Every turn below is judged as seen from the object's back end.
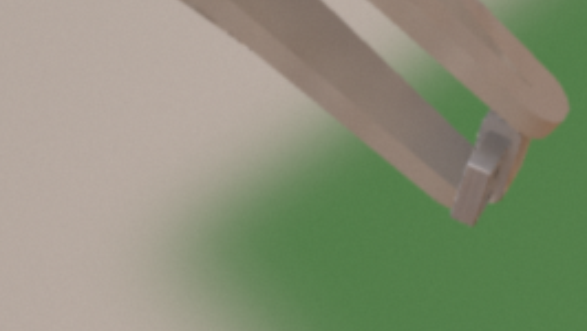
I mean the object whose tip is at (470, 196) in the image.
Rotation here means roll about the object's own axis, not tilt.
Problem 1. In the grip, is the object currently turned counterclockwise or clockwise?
Clockwise
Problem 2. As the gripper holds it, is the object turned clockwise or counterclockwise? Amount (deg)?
Clockwise, 22.6°
